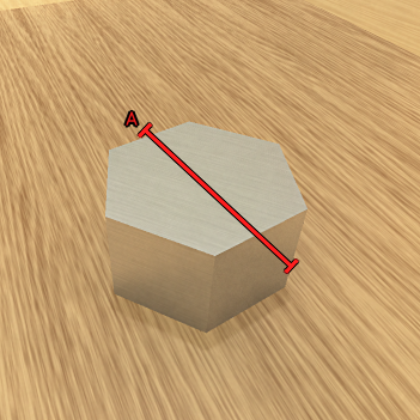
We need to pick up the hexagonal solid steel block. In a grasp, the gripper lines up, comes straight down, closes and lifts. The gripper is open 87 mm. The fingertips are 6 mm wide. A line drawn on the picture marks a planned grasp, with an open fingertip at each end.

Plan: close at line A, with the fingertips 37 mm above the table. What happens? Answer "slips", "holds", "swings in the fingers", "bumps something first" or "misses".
holds
